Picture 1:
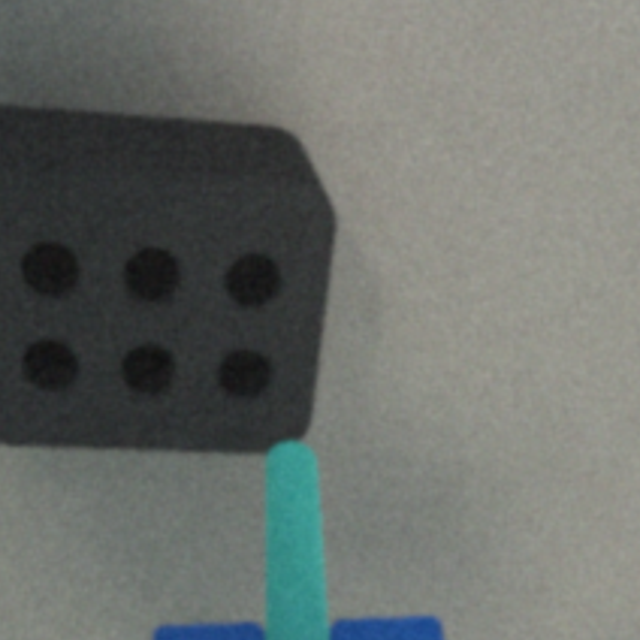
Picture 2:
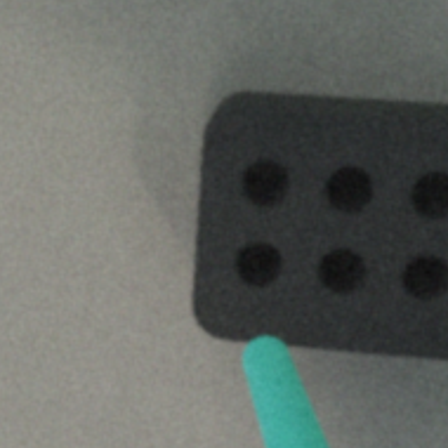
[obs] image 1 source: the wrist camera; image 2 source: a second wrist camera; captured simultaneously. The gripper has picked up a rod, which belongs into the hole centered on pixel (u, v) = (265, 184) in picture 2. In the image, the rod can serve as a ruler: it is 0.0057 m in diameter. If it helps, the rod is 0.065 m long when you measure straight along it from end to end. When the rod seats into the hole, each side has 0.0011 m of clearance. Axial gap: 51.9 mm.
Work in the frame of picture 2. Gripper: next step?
Swing the rod's tail end 6° left, pivoting on its tip. Move the rod 13.0 mm up in the image. Then guide it straight in.
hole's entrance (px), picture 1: [244, 375]
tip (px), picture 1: [291, 463]
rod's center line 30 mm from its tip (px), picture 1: [296, 622]
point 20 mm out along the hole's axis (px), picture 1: [259, 438]
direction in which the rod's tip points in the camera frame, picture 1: [-0.02, -0.60, 0.80]
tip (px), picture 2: [265, 358]
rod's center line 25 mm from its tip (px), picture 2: [293, 439]
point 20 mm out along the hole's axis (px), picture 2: [264, 205]
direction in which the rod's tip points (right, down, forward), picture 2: [0.01, -0.17, 0.98]
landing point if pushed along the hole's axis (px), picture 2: [267, 259]
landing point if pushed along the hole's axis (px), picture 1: [243, 289]
